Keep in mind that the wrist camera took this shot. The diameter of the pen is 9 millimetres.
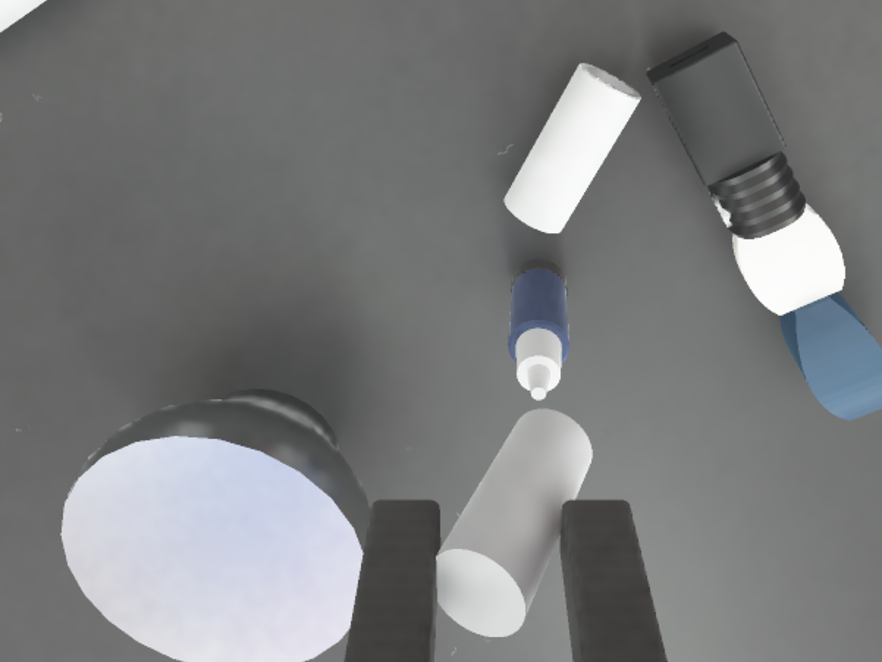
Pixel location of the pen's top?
[538, 393]
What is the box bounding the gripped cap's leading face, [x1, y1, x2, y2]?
[514, 407, 592, 478]
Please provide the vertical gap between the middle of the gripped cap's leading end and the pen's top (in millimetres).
9
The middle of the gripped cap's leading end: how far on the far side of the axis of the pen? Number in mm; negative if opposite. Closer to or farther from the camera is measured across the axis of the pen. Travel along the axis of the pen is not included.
+3
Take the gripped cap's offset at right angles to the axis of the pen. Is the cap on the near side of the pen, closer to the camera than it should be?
No
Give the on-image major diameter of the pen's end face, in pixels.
15
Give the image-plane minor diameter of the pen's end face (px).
12
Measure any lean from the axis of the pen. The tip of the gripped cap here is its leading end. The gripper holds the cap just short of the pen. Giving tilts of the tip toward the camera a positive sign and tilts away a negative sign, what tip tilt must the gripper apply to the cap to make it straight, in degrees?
+3°
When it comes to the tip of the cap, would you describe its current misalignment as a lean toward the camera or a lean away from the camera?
Away
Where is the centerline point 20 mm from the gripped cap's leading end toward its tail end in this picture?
[510, 527]
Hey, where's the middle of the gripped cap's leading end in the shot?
[552, 443]
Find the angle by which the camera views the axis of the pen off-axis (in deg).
37
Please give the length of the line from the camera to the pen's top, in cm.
13.9 cm
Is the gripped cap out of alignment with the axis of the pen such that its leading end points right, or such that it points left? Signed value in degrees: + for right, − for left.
+19
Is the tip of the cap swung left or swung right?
It's swung right.
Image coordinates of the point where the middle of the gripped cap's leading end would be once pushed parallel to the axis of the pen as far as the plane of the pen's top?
[551, 409]
